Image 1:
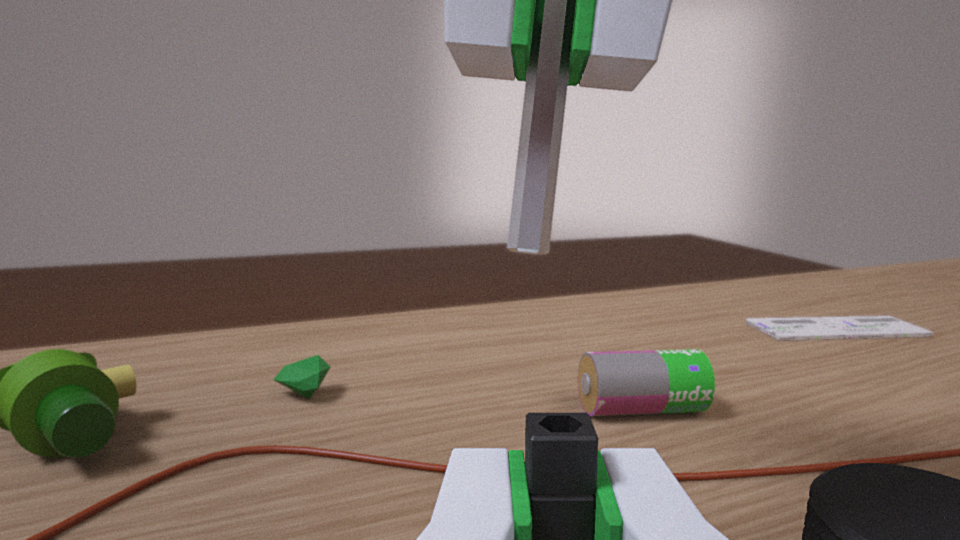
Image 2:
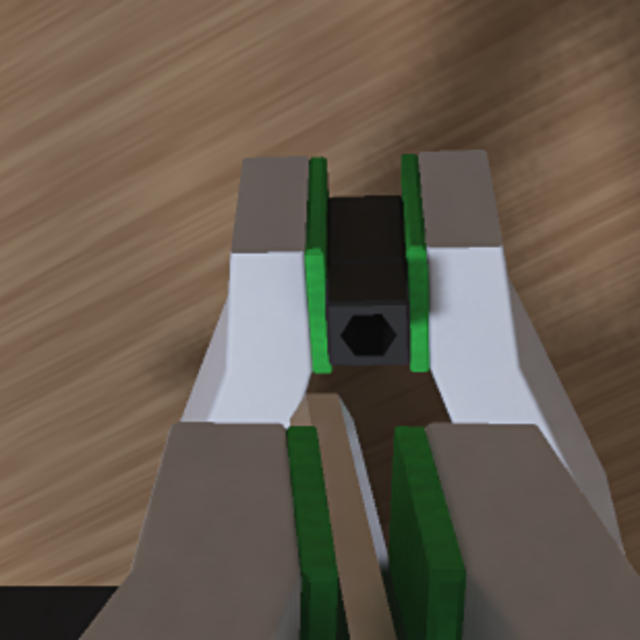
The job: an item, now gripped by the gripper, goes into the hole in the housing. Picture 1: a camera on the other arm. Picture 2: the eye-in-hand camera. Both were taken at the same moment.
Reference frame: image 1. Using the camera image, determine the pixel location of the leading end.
(527, 252)
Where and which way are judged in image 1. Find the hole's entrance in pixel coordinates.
(560, 423)
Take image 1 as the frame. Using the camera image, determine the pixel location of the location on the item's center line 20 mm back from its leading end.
(544, 103)
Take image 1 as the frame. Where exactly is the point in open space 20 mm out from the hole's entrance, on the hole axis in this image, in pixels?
(564, 273)
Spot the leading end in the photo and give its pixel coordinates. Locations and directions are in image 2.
(320, 418)
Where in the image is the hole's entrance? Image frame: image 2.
(368, 335)
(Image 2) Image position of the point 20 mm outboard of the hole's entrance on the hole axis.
(371, 460)
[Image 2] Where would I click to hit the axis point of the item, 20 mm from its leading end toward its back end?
(343, 529)
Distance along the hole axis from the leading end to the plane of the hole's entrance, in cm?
2.16 cm
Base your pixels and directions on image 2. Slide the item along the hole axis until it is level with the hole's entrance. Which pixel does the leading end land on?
(324, 287)
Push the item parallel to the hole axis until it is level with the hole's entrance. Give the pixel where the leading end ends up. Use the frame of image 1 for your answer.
(525, 405)
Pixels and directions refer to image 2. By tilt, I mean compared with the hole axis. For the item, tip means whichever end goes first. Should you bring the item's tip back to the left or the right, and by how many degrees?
The right, 5.9°
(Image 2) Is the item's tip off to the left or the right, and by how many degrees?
The left, 5.9°
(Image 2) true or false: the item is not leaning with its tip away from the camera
false
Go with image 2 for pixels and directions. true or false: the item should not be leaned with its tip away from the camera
true
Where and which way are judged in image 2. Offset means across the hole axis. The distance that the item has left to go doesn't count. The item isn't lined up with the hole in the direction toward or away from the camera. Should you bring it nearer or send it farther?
Farther
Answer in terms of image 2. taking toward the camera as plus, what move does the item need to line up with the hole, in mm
-5.7 mm
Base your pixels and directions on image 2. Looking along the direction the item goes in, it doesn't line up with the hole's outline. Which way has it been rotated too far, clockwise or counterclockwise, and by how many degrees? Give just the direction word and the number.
clockwise 4.5
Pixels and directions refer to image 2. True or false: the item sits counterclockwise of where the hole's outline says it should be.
False.
